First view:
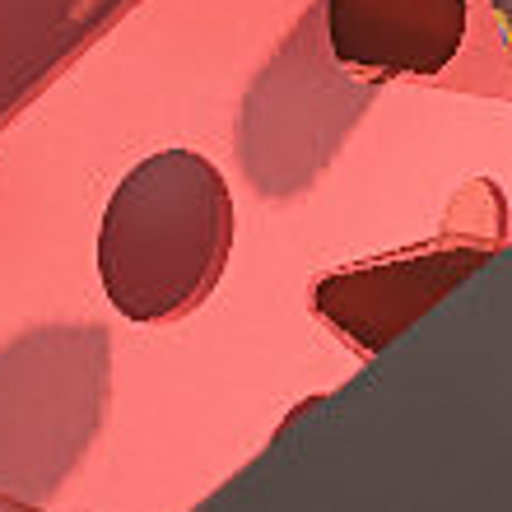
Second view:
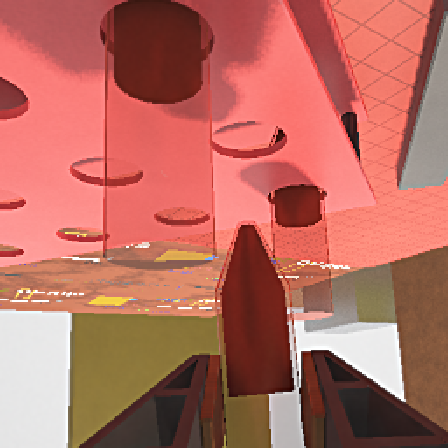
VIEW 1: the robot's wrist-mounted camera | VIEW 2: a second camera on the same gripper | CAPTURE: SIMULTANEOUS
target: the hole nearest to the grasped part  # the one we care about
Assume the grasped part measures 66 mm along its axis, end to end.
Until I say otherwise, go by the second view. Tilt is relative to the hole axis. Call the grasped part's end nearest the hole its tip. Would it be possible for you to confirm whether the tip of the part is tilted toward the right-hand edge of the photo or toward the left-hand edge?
It is tilted toward the left-hand edge.
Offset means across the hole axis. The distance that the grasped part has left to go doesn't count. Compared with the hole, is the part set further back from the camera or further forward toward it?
Further forward
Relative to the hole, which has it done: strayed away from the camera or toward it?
toward
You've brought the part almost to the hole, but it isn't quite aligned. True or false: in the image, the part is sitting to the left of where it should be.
True
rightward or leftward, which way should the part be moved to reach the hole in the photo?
rightward
